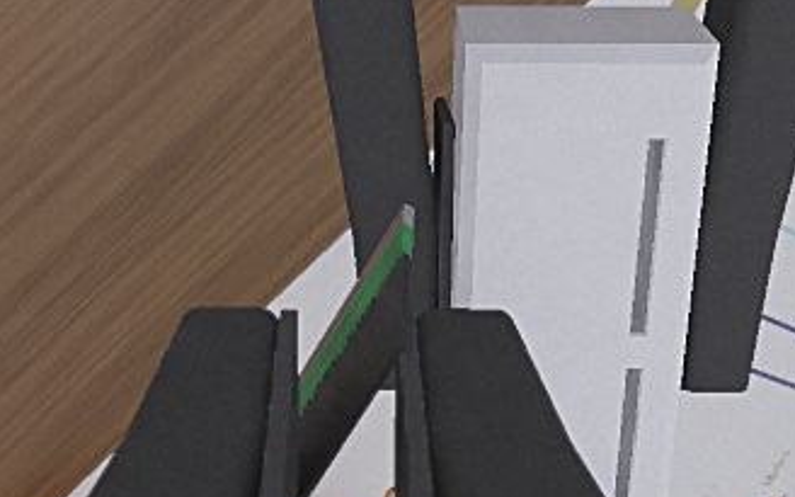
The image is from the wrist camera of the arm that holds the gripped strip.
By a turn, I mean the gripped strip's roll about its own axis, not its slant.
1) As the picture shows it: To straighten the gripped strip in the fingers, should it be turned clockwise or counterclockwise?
Counterclockwise
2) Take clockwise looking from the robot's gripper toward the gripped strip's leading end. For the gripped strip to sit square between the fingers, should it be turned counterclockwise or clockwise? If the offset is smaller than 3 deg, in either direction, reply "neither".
Counterclockwise
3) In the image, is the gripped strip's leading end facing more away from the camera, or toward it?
Away
